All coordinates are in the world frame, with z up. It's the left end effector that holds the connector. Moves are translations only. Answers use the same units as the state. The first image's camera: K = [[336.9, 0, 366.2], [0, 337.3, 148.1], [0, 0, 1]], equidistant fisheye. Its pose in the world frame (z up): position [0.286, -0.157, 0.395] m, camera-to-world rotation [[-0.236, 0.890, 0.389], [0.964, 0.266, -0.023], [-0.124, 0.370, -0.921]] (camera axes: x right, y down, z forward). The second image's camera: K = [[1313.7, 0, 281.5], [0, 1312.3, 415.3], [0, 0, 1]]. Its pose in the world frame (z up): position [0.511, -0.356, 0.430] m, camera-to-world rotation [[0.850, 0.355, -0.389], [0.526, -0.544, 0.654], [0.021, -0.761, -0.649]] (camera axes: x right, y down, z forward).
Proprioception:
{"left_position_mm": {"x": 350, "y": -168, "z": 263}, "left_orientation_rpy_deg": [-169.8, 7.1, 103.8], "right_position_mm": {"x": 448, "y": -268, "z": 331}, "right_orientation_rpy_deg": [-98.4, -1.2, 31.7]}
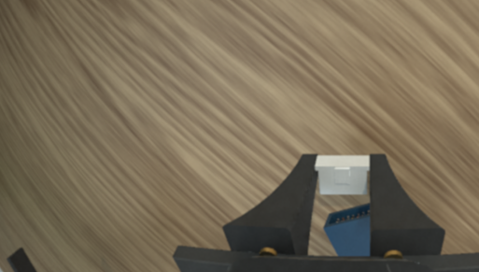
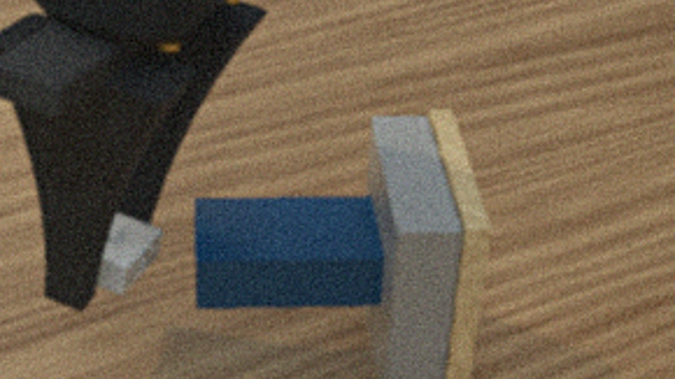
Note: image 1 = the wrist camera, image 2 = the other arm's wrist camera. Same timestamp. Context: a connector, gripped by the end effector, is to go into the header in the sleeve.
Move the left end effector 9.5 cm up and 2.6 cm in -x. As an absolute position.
{"x": 324, "y": -168, "z": 358}
